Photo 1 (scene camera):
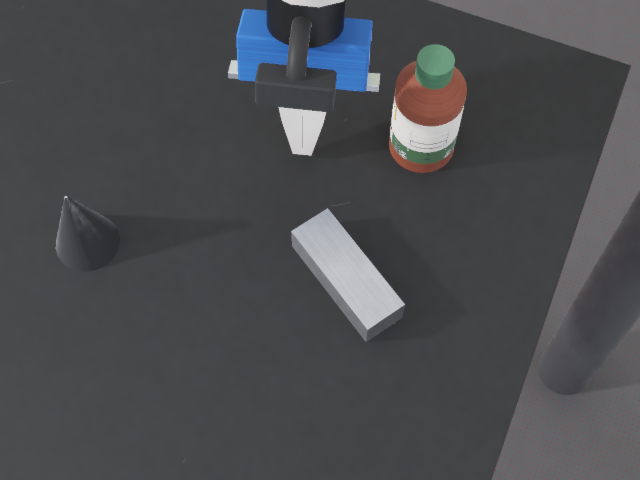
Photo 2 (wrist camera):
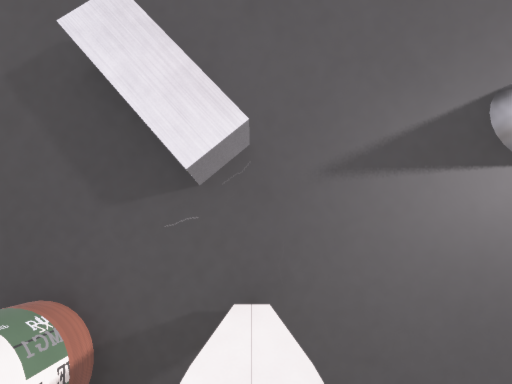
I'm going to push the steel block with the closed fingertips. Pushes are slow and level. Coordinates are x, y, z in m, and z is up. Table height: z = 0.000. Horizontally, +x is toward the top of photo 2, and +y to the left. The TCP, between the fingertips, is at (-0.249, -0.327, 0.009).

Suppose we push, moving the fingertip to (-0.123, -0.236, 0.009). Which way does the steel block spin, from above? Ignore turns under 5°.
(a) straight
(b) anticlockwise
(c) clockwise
a

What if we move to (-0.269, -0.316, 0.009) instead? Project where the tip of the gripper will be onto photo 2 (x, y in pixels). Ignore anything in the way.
(225, 363)

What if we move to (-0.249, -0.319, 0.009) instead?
(232, 312)
